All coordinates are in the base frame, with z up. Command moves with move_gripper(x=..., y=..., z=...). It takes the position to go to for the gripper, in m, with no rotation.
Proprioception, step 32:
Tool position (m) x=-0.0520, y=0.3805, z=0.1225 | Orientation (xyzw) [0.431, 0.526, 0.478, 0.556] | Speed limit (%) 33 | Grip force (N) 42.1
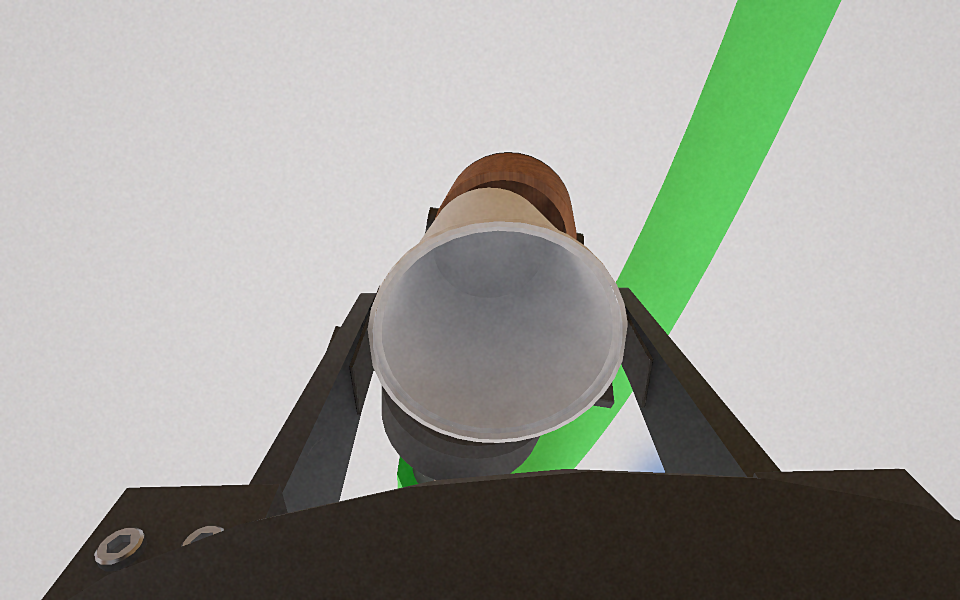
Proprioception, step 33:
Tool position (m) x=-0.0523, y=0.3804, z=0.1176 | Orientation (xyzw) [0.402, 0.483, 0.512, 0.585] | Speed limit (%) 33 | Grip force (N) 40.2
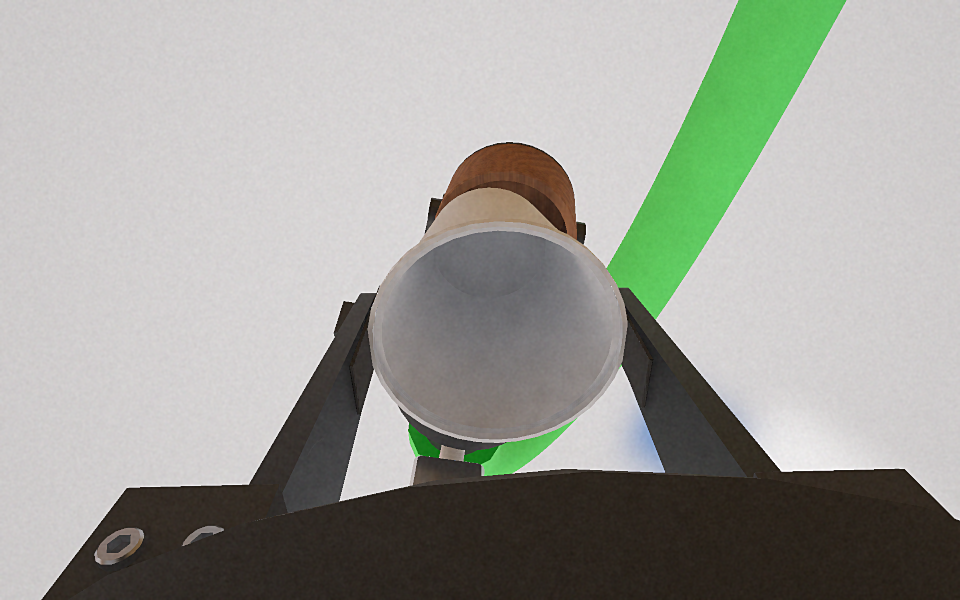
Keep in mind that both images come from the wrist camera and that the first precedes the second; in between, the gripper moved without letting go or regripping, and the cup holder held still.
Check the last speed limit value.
33%
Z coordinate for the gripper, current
0.1176
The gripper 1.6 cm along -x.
move_gripper(x=-0.0683, y=0.3804, z=0.1176)
